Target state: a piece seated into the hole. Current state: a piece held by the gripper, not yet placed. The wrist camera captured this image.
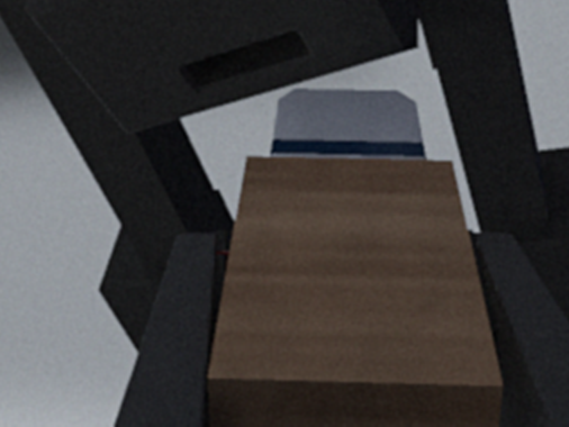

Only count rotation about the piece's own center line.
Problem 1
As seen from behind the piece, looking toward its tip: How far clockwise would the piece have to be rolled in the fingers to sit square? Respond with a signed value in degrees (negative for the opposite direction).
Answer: 2
